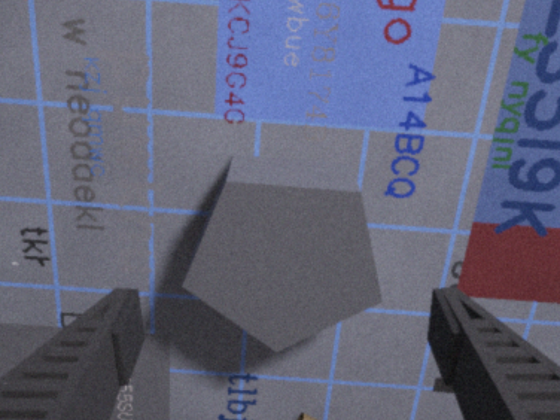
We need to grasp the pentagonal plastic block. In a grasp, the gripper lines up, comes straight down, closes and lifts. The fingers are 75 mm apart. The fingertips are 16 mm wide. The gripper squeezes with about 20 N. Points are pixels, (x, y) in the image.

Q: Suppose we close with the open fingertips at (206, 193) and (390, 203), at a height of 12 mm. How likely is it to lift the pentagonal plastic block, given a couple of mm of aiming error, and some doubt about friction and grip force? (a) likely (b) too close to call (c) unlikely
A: a
